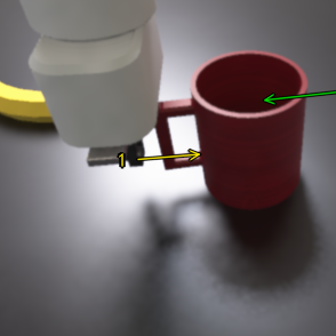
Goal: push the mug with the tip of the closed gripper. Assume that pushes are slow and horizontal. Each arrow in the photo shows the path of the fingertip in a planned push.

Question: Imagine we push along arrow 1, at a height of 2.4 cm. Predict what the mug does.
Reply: It slides along with almost no turn.
